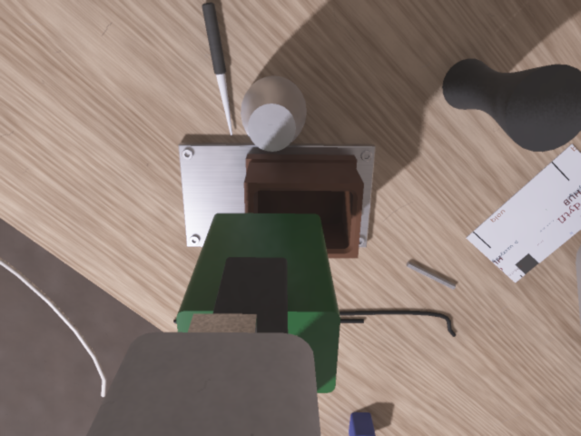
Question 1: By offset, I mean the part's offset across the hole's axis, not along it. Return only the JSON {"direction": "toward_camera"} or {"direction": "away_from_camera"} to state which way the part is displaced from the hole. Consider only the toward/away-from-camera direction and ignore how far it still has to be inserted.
{"direction": "away_from_camera"}

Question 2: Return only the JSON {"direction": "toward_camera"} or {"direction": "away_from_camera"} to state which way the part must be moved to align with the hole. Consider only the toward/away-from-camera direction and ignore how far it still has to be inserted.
{"direction": "toward_camera"}

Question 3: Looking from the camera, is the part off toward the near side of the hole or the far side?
Far side

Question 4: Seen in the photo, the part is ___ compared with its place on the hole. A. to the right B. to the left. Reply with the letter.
B

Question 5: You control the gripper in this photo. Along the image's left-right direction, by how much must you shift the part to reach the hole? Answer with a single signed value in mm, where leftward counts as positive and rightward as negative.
-18.5 mm
